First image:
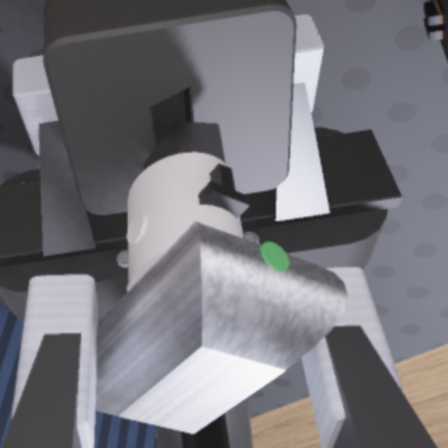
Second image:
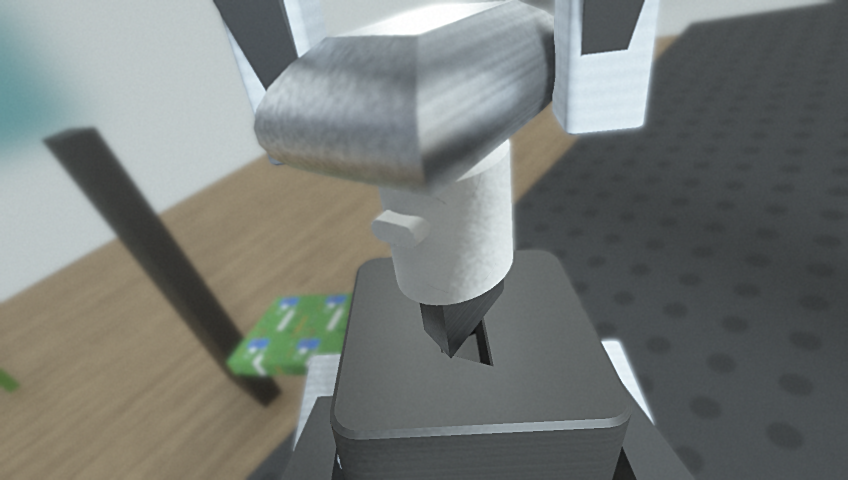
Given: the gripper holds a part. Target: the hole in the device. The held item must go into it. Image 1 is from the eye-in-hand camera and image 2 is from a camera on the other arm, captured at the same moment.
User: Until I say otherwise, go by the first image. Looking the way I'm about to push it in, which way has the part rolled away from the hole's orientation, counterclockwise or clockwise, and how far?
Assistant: Clockwise, 36°.
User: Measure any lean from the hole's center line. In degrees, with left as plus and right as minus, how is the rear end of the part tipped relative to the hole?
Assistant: +5°
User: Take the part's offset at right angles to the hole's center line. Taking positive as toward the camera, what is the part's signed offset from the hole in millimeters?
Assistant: -1.6 mm
